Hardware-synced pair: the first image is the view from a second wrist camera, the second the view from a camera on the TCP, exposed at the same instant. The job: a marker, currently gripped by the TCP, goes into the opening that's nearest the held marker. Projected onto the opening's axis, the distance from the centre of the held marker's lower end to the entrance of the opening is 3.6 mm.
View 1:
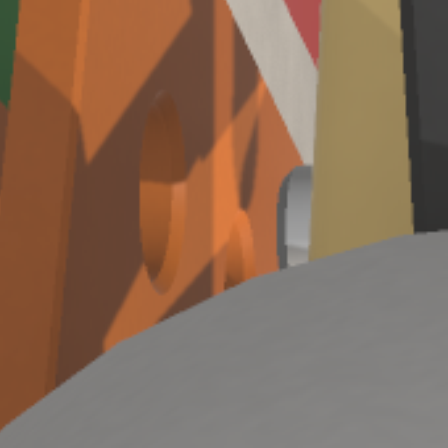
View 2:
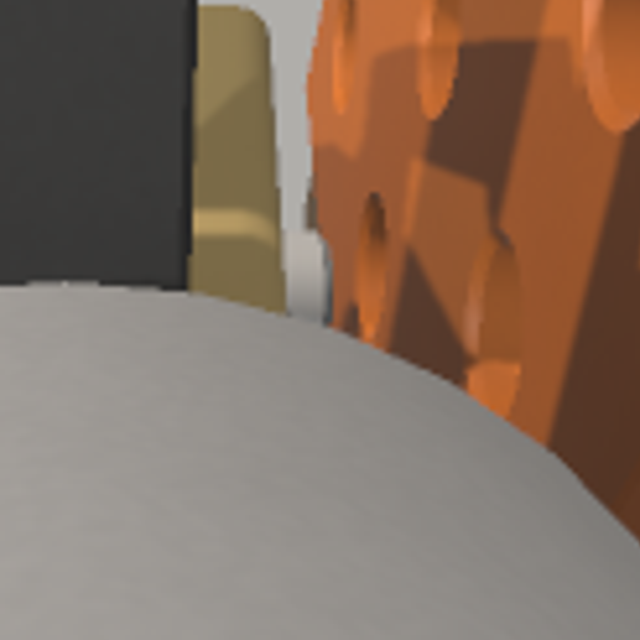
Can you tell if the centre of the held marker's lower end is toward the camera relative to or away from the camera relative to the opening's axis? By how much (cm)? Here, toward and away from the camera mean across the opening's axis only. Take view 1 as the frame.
away, 0.17 cm
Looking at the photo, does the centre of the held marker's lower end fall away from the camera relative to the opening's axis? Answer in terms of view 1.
yes
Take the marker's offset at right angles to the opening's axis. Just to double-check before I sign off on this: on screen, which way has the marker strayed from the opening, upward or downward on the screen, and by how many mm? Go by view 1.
Upward, 4.8 mm
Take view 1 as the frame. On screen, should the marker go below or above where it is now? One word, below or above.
below
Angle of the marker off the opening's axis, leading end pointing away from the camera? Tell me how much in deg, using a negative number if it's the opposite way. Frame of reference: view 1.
1
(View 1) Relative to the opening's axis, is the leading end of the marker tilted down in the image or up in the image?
down
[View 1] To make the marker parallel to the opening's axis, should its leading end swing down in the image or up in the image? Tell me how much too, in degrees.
up, 2°
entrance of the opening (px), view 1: (240, 292)
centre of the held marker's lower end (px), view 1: (286, 235)
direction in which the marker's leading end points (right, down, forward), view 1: [-1.00, 0.03, 0.02]
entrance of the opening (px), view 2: (371, 264)
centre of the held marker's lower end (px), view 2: (324, 291)
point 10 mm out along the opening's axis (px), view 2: (266, 259)
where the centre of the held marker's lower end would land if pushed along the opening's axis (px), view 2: (361, 292)
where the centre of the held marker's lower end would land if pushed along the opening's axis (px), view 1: (244, 235)
